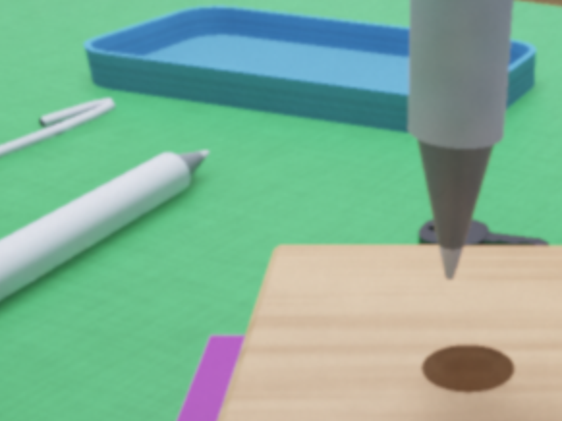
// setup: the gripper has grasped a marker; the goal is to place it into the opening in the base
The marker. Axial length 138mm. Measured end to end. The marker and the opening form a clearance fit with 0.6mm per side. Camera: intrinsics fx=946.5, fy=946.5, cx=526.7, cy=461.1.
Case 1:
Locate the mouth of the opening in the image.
(468, 367)
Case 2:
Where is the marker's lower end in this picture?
(449, 277)
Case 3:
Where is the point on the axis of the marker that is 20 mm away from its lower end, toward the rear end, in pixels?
(455, 142)
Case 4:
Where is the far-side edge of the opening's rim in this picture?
(467, 344)
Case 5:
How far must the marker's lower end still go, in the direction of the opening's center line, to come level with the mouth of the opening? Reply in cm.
1.16 cm
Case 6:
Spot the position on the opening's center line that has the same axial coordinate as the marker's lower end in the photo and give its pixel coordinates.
(468, 297)
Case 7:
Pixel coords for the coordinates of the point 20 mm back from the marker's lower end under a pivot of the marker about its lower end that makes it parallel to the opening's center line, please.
(447, 141)
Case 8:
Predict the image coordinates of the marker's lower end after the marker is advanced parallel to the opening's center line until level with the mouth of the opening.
(450, 346)
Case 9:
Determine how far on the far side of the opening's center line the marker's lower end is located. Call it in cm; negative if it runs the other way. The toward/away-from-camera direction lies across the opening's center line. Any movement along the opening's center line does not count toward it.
0.62
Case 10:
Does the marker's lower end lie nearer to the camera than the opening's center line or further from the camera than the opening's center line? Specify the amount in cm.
0.62 cm further
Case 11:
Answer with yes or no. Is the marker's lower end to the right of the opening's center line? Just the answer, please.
No
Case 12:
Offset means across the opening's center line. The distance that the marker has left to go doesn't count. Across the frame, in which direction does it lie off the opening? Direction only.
left
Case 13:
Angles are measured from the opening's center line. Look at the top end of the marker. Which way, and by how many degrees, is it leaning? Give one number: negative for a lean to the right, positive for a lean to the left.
-3.0°
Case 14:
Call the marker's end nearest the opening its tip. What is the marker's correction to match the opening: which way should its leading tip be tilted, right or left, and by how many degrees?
Right, 3.0 degrees
